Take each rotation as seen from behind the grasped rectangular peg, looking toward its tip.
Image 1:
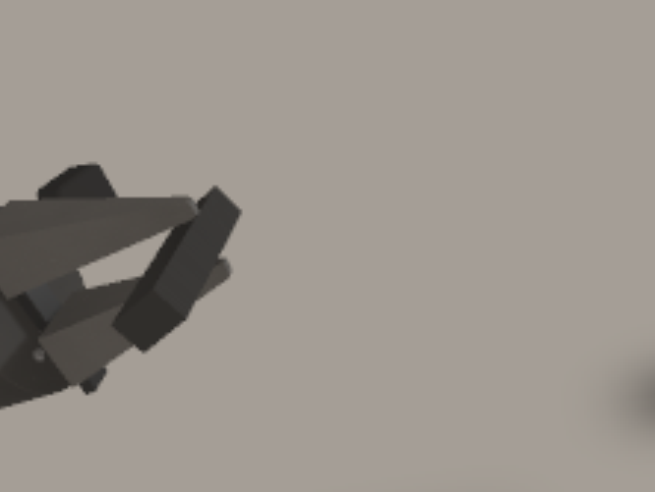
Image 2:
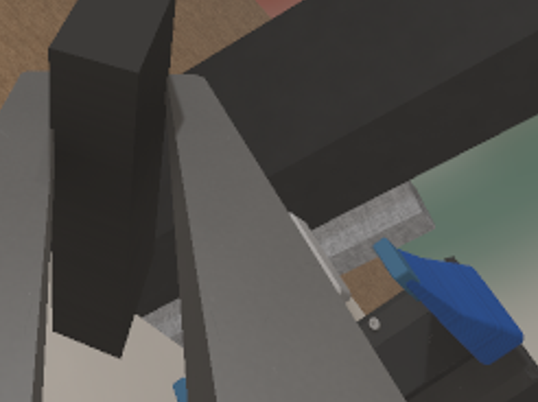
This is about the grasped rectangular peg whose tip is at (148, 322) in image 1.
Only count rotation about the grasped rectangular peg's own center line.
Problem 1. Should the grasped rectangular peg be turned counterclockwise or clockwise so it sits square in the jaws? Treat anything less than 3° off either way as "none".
counterclockwise
